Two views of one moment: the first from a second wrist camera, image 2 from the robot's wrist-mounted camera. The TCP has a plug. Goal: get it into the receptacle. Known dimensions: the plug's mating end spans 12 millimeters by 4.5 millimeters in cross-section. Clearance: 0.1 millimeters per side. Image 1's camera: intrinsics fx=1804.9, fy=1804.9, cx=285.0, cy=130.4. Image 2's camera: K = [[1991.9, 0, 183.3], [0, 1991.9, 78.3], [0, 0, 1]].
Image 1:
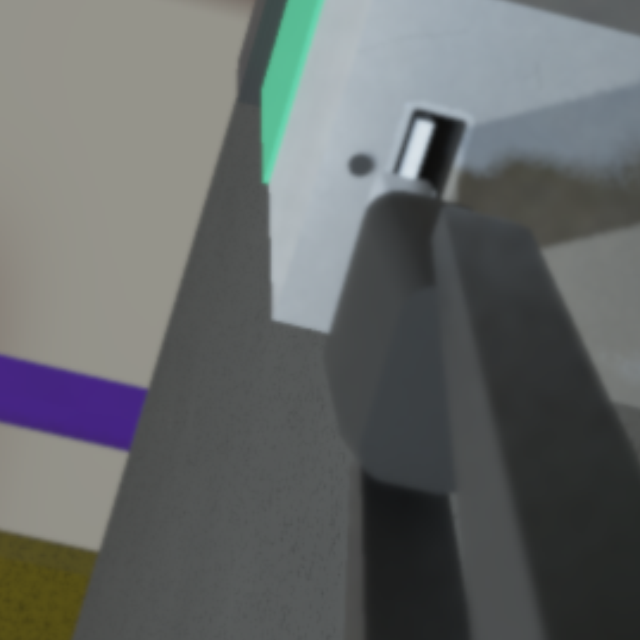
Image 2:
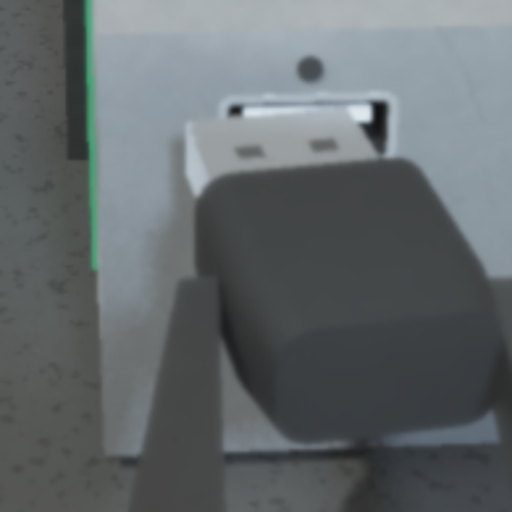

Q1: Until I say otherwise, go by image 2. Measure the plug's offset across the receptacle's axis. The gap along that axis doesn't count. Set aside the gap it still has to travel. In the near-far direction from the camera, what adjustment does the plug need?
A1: Move it farther from the camera.
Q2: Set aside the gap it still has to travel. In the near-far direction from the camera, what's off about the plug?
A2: It's too near the camera.
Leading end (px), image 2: (267, 140)
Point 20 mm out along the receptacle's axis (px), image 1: (443, 287)
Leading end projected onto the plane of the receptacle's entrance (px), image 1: (378, 212)
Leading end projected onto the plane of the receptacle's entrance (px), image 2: (259, 102)
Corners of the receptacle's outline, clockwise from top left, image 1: (413, 106), (468, 120), (424, 250), (370, 237)
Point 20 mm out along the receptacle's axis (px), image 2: (342, 264)
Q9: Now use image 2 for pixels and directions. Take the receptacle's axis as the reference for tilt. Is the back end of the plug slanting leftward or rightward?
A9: It slants rightward.
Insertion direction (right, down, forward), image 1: [-0.02, -0.37, 0.93]
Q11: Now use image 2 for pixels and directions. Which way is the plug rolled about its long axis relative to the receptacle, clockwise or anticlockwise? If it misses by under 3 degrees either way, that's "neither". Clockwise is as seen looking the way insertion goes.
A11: neither
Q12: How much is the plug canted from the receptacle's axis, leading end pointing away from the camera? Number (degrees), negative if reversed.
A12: -2
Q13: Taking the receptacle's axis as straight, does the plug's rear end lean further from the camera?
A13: Yes
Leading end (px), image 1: (383, 244)
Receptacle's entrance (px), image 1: (419, 179)
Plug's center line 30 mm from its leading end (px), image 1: (437, 386)
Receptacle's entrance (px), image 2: (308, 130)
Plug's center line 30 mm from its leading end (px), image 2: (385, 370)
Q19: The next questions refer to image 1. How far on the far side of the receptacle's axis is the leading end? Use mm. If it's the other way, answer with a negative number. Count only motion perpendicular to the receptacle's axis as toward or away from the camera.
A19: 2.3
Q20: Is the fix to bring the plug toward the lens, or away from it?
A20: Toward the lens, 2.3 mm.
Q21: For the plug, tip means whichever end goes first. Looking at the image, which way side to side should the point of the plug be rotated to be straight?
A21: Right
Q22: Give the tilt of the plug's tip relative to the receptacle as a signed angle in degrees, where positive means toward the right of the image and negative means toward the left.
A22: -4°
